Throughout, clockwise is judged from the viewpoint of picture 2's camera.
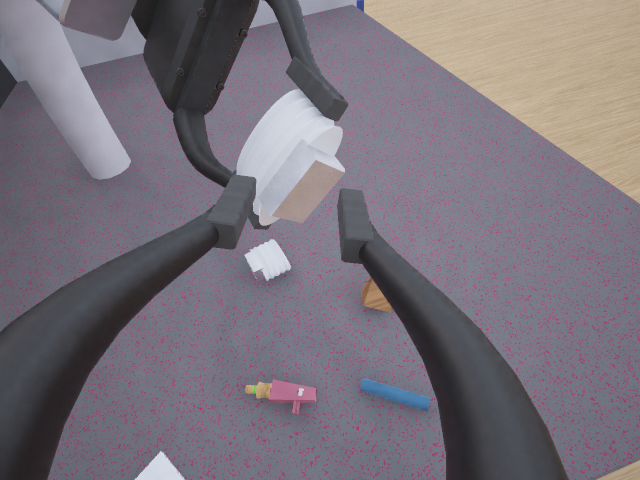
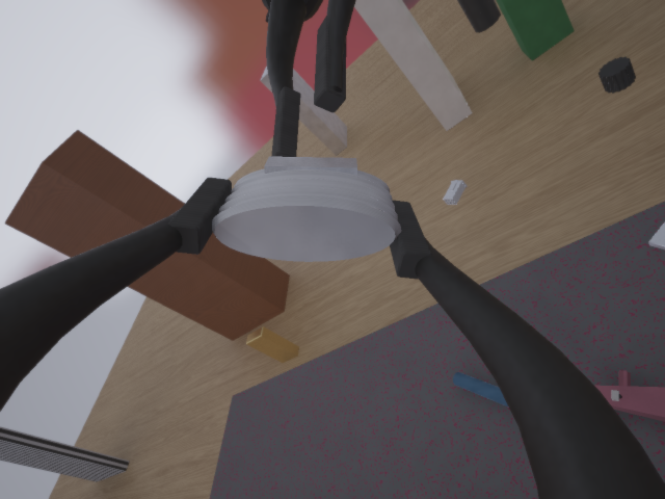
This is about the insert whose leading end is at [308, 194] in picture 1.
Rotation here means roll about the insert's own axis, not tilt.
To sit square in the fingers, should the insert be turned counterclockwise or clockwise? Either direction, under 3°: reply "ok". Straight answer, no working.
clockwise
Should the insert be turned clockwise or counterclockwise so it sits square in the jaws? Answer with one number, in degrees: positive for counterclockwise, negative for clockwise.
-7
